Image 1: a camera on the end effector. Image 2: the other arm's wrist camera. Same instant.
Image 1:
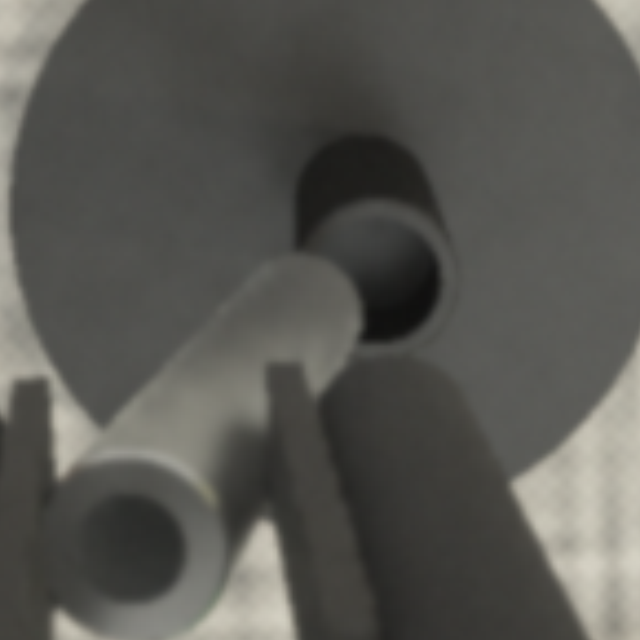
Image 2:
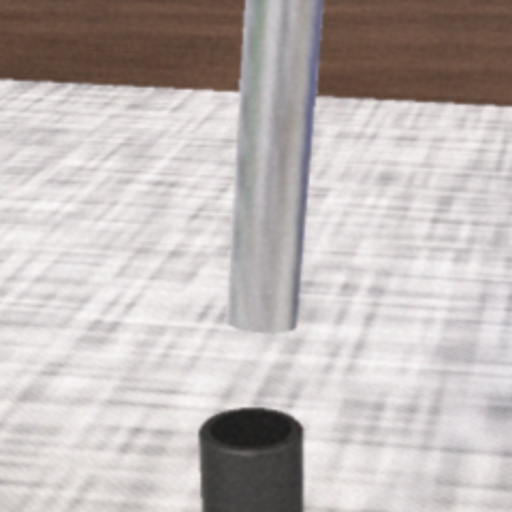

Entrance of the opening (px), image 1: (376, 281)
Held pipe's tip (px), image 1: (299, 314)
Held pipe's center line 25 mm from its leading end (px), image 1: (263, 365)
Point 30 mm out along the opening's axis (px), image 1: (389, 356)
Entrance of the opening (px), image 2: (251, 428)
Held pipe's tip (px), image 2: (261, 322)
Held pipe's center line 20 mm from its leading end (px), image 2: (271, 190)
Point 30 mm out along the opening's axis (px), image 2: (246, 237)
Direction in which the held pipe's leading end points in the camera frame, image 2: [-0.10, 0.93, 0.35]
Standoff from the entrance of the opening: 14 mm
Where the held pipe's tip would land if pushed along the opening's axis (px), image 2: (263, 408)
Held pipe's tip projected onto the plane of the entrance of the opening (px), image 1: (299, 282)

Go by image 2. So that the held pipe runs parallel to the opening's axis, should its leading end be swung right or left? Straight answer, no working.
Right

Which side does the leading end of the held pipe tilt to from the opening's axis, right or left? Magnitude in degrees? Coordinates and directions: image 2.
5.0° left

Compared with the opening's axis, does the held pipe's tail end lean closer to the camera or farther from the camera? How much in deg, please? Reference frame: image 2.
5.3° farther

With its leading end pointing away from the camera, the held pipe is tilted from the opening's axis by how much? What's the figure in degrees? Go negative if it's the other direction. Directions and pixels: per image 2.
-5.3

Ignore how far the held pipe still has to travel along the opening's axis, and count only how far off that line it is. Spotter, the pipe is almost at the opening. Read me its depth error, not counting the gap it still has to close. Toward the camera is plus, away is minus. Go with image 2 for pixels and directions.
-7 mm

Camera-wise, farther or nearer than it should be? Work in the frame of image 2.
Farther

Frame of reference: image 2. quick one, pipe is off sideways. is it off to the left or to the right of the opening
to the right

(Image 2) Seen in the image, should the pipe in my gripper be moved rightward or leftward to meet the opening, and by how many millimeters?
Leftward, 2 mm

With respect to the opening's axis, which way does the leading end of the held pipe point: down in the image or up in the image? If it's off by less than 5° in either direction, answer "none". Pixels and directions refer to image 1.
none

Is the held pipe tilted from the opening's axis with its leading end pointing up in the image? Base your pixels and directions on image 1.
No

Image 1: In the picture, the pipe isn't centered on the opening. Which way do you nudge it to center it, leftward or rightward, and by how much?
Rightward, 7 mm

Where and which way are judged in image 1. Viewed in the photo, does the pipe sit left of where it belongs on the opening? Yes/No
Yes
